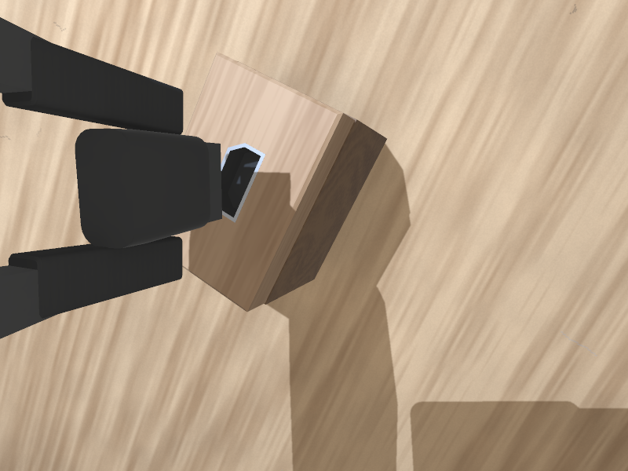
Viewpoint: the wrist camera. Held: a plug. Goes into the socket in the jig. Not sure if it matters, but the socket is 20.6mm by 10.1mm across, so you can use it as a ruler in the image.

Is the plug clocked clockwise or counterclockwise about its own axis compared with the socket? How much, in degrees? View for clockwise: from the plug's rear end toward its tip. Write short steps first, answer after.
Across its tip, its midline runs from (204, 143) to (206, 217)
Matched to the socket, that would run from (219, 147) to (192, 213)
So it's rolled about 25° counterclockwise
Final answer: Counterclockwise, 25°

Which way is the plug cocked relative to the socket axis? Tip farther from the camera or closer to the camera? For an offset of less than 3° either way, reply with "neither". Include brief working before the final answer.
If it were straight, the plug would be seen about 36° from end-on
It's seen about 30° from end-on
Its rear end leans 36 - 30 = 6° closer to the camera, so its tip points farther from the camera
Final answer: Farther

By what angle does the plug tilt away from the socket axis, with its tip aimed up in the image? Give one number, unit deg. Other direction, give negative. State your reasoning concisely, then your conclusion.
Tip at (205, 181)
30 mm back along its center line: (129, 187)
If it were straight, that would be at (117, 176)
The difference has a component of 10.1 px down in the image
At about 4.96 px/mm, that's 10.1 / 4.96 = 2.0 mm
Its rear end leans asin(2.0 / 30) = 4° that way, so its tip points up in the image
Final answer: 4
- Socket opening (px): (233, 179)
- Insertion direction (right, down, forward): [0.37, -0.08, 0.93]
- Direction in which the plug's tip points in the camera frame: [0.27, -0.16, 0.95]

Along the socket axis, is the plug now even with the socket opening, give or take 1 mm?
No
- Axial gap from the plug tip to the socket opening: 14.0 mm
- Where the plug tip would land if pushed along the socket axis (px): (233, 182)
